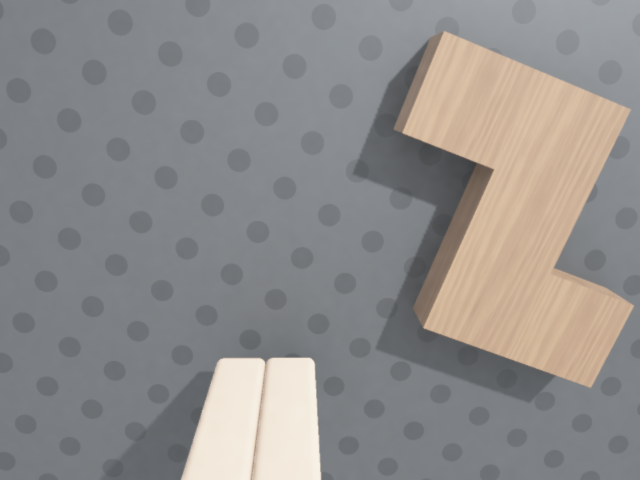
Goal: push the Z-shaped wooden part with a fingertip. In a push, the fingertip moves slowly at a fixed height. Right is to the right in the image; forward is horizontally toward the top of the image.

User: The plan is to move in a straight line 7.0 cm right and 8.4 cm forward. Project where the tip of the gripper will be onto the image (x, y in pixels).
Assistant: (524, 86)

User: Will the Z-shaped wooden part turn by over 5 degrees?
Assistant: Yes.
